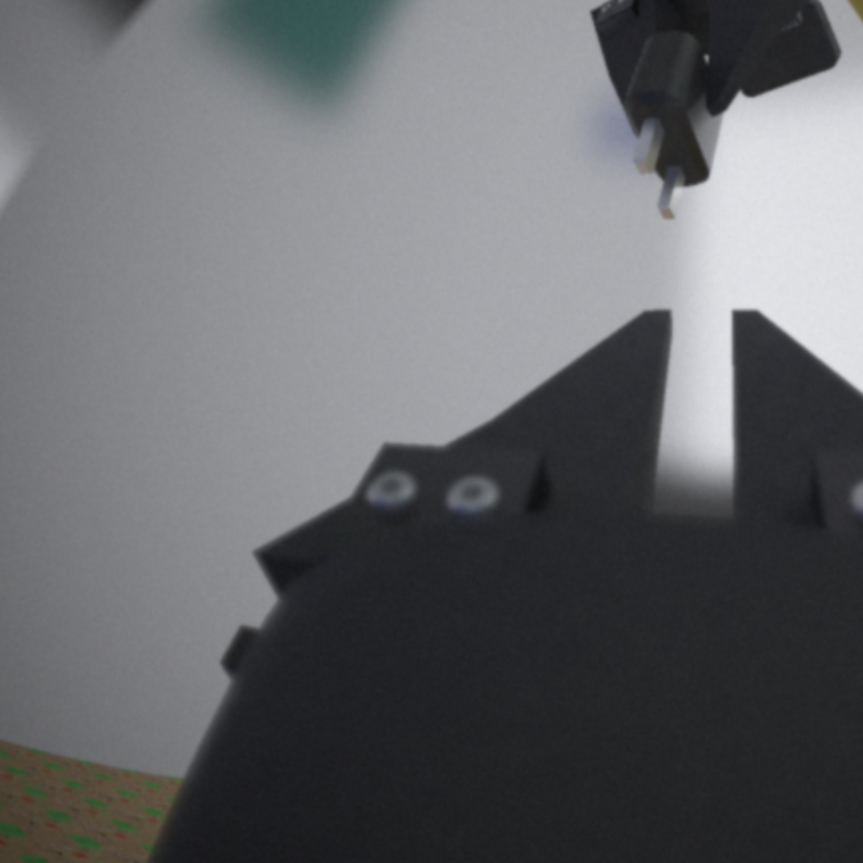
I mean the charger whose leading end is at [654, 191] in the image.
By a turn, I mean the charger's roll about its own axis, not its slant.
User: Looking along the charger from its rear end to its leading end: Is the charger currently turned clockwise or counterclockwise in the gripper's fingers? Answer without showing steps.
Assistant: counterclockwise
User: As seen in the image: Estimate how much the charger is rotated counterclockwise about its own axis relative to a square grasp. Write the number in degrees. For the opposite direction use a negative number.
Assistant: -15
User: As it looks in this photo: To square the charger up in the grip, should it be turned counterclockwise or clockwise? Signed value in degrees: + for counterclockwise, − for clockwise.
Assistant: 15
